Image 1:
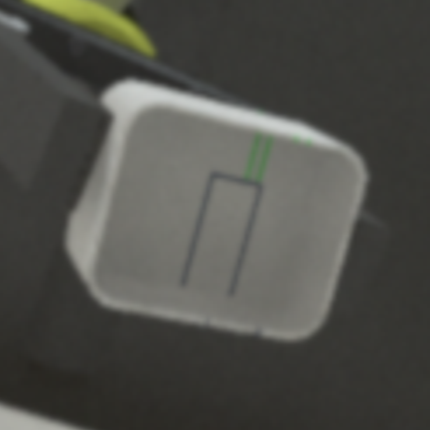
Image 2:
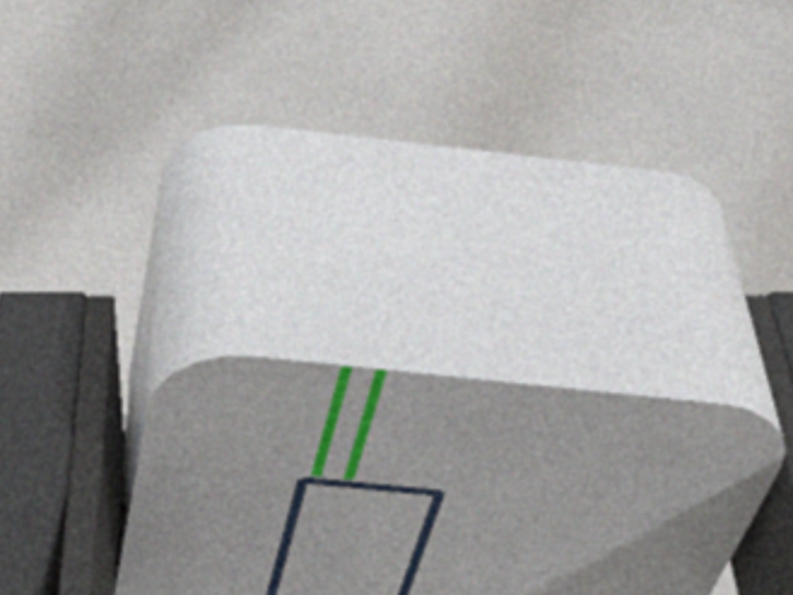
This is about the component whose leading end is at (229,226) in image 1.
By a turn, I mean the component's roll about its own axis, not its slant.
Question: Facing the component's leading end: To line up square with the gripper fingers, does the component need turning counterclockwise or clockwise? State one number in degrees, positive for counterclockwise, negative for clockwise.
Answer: -9
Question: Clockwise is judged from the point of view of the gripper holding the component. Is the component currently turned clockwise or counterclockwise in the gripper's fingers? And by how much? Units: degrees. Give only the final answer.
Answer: 9° clockwise
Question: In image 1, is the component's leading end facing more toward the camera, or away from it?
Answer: Toward
